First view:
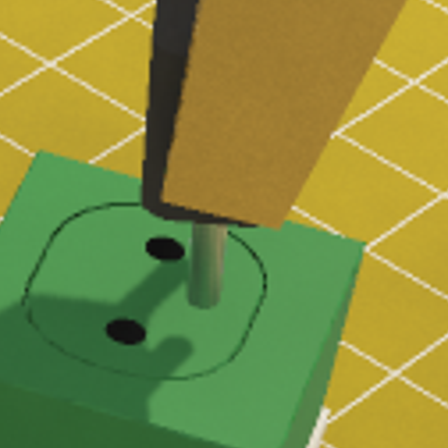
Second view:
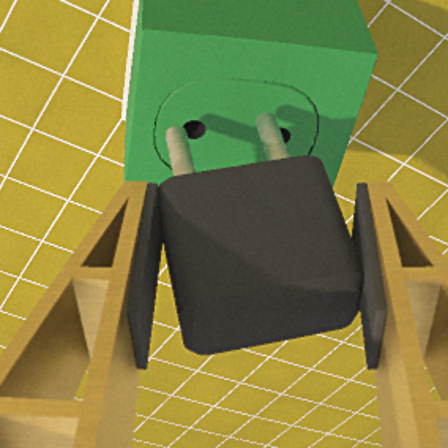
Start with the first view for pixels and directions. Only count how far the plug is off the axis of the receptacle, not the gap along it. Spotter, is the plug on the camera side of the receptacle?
No
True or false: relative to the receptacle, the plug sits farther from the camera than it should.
True
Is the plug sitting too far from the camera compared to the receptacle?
Yes
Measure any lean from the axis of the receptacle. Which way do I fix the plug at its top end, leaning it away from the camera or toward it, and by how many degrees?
Away from the camera, 8°
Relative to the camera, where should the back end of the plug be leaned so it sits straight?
Away from the camera
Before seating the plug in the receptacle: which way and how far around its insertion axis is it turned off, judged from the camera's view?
counterclockwise 11°
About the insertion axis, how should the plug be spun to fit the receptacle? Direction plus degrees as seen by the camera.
CW 11°
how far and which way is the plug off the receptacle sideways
6.9 mm right
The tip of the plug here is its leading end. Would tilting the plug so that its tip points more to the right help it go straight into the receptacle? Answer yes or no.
no
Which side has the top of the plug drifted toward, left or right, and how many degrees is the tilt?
Left, 6°
